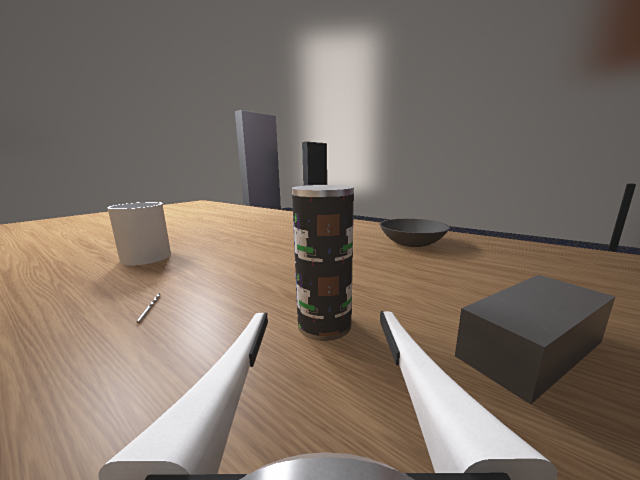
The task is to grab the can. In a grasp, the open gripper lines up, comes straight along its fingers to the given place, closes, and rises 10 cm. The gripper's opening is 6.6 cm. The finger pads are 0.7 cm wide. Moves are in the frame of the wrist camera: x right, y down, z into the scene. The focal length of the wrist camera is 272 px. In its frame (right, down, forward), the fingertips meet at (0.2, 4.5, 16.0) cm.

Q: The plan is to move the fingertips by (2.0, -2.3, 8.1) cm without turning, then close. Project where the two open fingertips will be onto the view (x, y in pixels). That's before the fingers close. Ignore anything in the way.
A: (308, 264) and (382, 263)

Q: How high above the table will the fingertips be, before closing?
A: 6.7 cm

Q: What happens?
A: A finger hits the can on the way in.
